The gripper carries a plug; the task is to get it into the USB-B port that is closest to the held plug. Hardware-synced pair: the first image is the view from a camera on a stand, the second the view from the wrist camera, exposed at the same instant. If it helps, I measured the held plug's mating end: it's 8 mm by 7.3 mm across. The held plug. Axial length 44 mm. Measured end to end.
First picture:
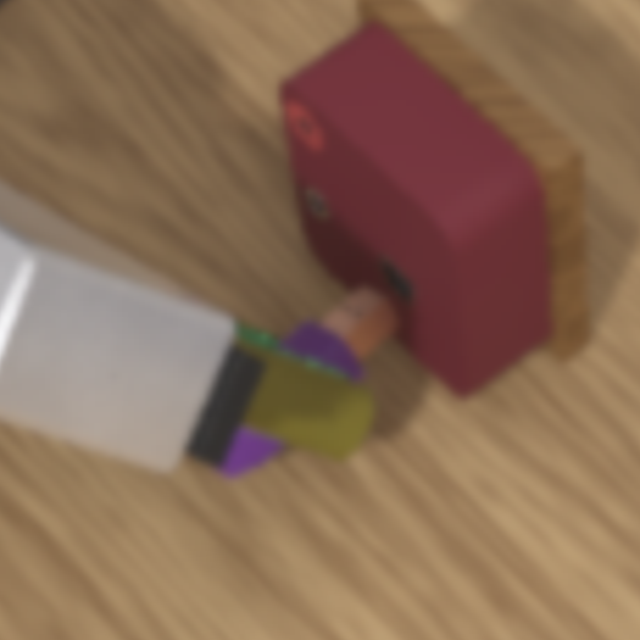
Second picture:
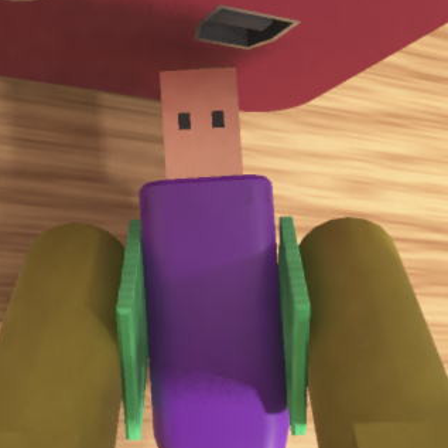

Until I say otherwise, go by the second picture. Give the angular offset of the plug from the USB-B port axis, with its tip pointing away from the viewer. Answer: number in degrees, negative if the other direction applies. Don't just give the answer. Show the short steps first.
If it were straight, the plug would be seen about 69° from end-on
It's seen about 73° from end-on
Its back end leans 73 - 69 = 4° away from the viewer, so its tip points toward the viewer
=> -4

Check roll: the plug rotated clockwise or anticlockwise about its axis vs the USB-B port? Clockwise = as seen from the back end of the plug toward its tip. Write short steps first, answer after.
Across its tip, its midline runs from (161, 79) to (234, 74)
Matched to the USB-B port, that would run from (164, 74) to (230, 79)
So it's rolled about 27° anticlockwise
=> anticlockwise

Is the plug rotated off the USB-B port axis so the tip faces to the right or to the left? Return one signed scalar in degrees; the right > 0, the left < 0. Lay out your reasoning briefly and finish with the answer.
Tip at (198, 77)
30 mm back along its center line: (216, 353)
If it were straight, that would be at (203, 353)
The difference has a component of 12.6 px to the right
At about 9.54 px/mm, that's 12.6 / 9.54 = 1.3 mm
Its back end leans asin(1.3 / 30) = 2° that way, so its tip points to the left
=> -2

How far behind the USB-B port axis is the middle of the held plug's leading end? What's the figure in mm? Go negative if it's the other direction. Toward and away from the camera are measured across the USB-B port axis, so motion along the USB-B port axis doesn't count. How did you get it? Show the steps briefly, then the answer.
The second picture: tip at (198, 77), USB-B port at (240, 29)
The first picture: tip at (383, 306), USB-B port at (398, 280)
Let g be the gap along the axis, d the offset away from the second picture's camera, and s the offset to the right in the second picture
s ≈ -4.6 mm
In the second picture it looks 4.9 mm out along the axis: 0.92 g + 0.39 d + 0.01 s = 4.9
In the first picture it looks 2.3 mm across the axis (down is positive): 0.85 d + 0.52 s = 2.3
Solving: g = 3.0 mm, d = 5.5 mm
=> 5.5
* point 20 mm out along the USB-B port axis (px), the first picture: (313, 341)
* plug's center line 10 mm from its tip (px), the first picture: (344, 340)
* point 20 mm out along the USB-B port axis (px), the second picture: (245, 218)
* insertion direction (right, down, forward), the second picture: [-0.03, -0.99, 0.16]
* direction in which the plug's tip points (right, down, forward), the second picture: [-0.07, -0.99, 0.09]
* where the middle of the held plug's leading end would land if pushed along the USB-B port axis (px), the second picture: (197, 50)
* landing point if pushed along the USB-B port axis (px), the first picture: (395, 297)

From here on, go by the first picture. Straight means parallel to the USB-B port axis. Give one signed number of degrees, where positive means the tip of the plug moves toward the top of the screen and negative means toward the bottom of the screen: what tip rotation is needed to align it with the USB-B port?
-5

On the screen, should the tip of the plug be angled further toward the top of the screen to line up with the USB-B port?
No

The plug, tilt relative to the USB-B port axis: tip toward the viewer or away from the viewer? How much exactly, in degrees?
0 deg

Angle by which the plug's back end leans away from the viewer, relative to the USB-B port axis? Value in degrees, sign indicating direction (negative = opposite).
0
